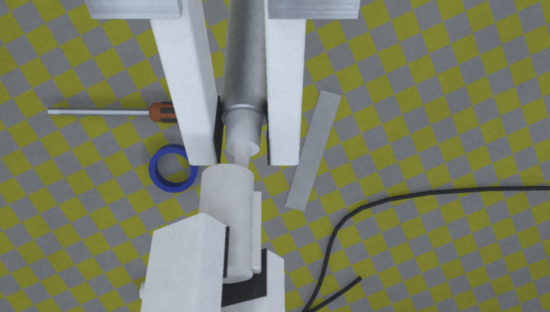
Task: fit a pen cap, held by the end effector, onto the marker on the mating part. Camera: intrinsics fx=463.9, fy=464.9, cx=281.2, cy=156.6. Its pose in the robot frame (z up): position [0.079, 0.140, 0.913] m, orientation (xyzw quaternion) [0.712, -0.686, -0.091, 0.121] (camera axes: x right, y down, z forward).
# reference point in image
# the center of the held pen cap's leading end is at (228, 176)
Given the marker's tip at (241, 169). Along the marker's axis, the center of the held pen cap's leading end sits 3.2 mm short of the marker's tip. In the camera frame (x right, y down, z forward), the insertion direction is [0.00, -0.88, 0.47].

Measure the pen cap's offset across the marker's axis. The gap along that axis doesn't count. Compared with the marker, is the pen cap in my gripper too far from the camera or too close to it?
It's too close to the camera.
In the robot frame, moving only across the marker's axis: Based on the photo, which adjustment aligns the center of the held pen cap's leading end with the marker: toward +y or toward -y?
-y
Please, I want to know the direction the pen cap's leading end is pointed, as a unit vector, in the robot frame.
[0.66, 0.02, -0.75]
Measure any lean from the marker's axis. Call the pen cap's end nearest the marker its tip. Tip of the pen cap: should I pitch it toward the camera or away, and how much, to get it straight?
Toward, 3°
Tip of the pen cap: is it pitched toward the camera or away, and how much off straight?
Away, 3°
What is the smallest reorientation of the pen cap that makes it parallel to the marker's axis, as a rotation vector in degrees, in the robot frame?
[-1, -3, -1]
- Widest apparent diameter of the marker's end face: 12 px
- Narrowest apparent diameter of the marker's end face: 5 px
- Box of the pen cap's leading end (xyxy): [201, 162, 253, 188]
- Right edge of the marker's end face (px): (247, 170)
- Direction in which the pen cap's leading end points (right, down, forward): [-0.02, -0.85, 0.52]
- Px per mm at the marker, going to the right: 3.2
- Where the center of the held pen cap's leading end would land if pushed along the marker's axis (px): (228, 167)
